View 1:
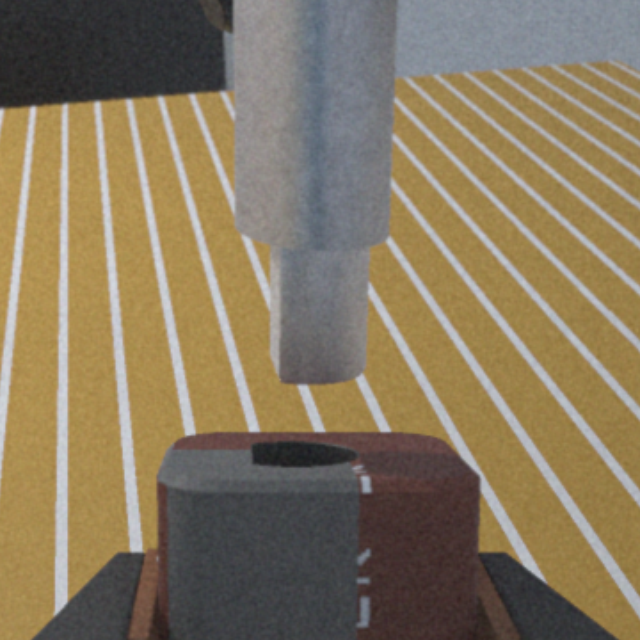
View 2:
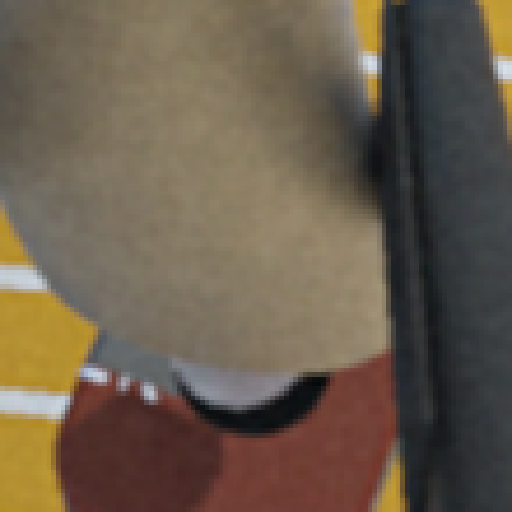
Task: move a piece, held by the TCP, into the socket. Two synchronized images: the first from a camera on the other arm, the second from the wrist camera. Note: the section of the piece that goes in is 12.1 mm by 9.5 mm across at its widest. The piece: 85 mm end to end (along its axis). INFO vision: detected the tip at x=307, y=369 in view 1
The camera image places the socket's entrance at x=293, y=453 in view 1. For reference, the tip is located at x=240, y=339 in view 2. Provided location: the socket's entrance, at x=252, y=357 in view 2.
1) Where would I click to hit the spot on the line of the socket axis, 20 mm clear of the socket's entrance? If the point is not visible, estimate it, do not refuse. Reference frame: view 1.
x=294, y=263

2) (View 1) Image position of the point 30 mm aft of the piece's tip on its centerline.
x=312, y=68

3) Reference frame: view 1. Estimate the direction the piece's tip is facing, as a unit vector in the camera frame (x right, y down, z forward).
[0.00, 0.96, 0.29]

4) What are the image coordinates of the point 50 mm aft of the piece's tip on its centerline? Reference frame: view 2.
x=141, y=80

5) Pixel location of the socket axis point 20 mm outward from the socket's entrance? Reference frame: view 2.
x=255, y=287

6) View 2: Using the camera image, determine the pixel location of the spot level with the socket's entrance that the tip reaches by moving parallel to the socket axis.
x=239, y=369

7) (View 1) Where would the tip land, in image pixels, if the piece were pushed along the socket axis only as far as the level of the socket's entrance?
x=306, y=454

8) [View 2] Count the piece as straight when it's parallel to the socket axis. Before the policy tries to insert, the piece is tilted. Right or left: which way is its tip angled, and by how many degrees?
Right, 8 degrees

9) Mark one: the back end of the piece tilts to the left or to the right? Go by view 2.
left

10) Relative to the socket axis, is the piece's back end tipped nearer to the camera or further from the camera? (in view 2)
further

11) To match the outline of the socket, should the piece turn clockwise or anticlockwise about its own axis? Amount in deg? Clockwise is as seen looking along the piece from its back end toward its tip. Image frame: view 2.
clockwise, 4°

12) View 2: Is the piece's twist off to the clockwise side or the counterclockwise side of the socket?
counterclockwise

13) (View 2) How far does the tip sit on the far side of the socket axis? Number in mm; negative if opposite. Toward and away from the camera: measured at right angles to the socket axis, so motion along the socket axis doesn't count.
-1.1

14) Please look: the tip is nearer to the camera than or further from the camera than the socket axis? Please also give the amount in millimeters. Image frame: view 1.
nearer, 0.6 mm
